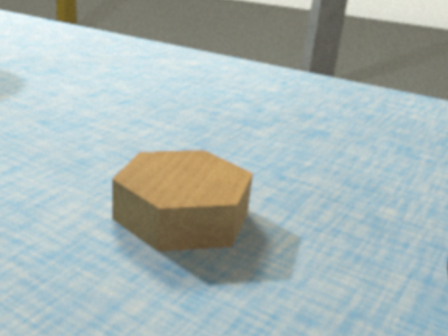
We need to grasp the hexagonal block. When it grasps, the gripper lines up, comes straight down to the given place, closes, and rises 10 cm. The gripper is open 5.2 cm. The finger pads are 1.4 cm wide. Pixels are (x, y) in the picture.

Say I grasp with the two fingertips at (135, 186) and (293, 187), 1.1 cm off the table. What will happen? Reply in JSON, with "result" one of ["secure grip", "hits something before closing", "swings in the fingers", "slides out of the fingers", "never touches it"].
{"result": "hits something before closing"}
